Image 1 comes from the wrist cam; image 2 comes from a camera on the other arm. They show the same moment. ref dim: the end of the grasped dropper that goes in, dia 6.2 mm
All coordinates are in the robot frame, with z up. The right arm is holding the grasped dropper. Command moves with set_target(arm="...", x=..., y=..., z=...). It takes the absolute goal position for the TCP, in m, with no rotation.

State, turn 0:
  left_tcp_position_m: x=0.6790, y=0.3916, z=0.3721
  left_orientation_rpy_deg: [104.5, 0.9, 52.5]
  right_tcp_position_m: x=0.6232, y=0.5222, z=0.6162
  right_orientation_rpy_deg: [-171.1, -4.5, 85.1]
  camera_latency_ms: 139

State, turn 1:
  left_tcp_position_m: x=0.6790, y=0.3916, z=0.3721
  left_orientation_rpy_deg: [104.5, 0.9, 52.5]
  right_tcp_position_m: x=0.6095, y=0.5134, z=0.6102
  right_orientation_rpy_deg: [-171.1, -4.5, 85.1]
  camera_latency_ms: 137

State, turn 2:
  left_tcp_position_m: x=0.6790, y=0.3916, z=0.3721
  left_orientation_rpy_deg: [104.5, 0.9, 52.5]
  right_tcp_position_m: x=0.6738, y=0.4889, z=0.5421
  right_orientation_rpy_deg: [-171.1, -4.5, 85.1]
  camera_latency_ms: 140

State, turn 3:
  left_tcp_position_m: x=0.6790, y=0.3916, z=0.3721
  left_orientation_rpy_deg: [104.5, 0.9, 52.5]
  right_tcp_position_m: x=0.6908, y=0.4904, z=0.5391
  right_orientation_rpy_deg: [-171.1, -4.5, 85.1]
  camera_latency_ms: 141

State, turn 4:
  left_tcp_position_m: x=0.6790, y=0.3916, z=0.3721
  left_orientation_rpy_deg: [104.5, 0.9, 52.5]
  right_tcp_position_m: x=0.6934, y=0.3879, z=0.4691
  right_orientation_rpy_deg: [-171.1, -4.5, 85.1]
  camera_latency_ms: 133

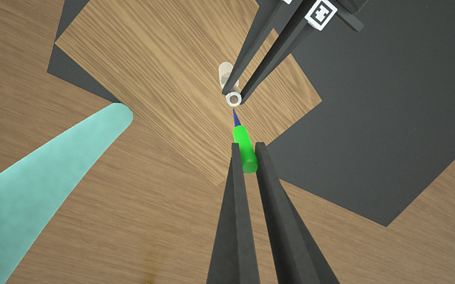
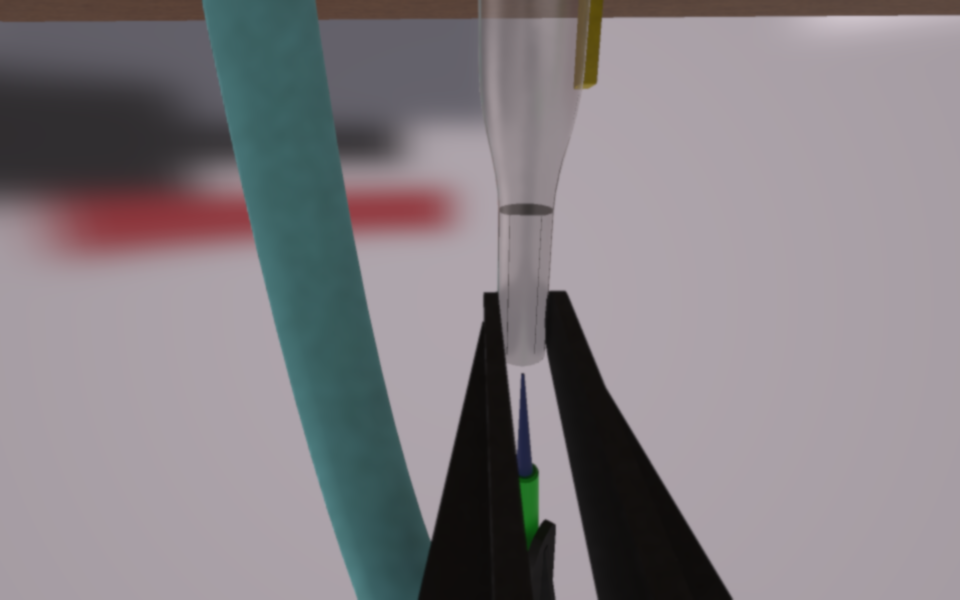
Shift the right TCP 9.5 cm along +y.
set_target(arm="right", x=0.6934, y=0.4829, z=0.4691)
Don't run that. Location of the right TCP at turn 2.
x=0.6738, y=0.4889, z=0.5421
